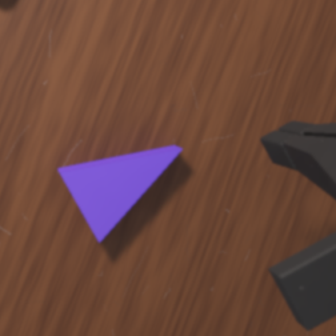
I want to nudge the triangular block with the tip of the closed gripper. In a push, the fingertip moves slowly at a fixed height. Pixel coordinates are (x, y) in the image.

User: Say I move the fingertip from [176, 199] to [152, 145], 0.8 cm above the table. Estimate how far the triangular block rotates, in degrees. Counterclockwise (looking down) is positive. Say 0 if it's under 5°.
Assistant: 32
